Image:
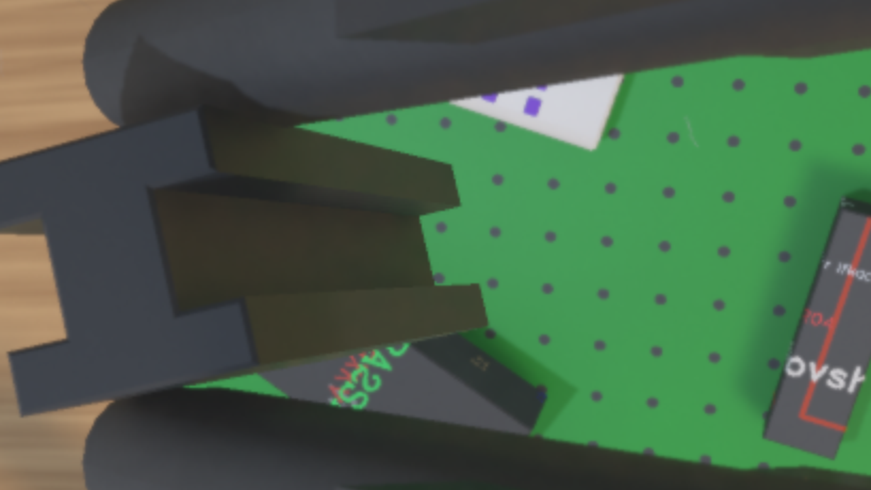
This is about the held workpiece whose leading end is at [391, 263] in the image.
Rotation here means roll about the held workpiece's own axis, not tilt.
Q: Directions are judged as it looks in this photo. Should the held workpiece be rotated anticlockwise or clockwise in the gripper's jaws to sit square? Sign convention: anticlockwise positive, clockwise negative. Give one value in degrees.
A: -13.0

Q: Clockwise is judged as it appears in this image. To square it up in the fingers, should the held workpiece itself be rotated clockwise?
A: yes

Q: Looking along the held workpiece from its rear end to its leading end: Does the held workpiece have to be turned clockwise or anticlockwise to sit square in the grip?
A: clockwise

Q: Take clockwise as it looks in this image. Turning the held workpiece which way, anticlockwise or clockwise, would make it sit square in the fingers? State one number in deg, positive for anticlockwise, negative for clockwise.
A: -13.0
